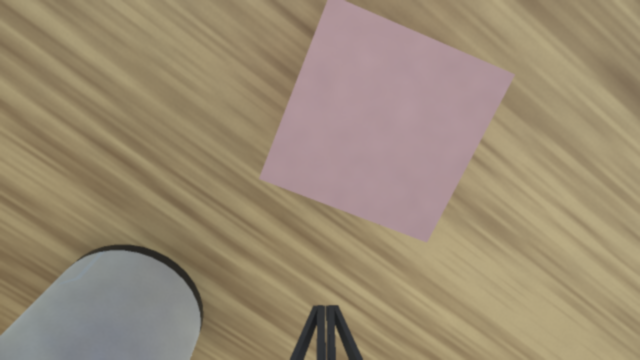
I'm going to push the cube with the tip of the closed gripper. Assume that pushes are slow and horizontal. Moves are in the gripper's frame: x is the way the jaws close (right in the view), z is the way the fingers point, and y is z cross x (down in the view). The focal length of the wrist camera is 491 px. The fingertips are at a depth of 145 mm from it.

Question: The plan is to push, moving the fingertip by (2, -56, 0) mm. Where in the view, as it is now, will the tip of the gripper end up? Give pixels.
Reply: (330, 125)

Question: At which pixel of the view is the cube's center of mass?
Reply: (373, 110)

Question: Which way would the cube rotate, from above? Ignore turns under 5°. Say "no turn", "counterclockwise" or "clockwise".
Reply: clockwise
